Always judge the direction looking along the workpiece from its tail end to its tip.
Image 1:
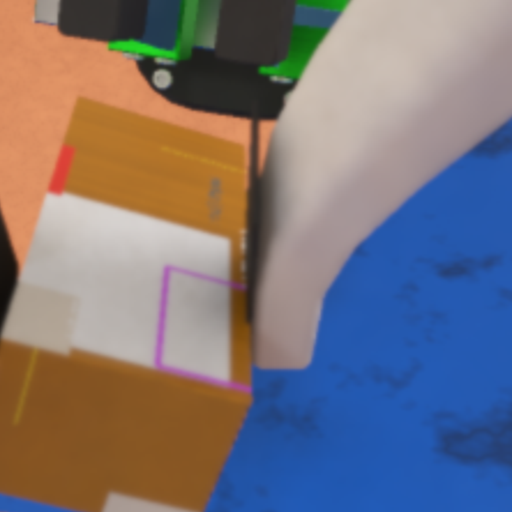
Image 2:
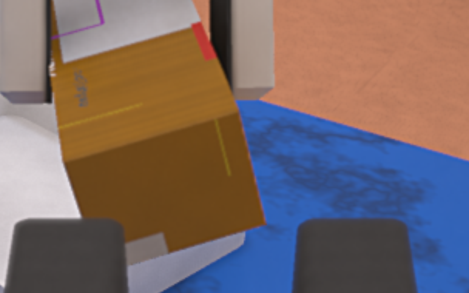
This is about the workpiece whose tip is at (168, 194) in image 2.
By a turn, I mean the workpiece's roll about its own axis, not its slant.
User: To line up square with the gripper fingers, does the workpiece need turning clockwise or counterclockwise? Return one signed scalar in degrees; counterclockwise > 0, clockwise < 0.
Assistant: 17.1

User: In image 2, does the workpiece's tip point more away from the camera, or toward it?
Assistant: Toward

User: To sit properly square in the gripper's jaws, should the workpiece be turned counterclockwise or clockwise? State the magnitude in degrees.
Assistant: Counterclockwise, 17.1°
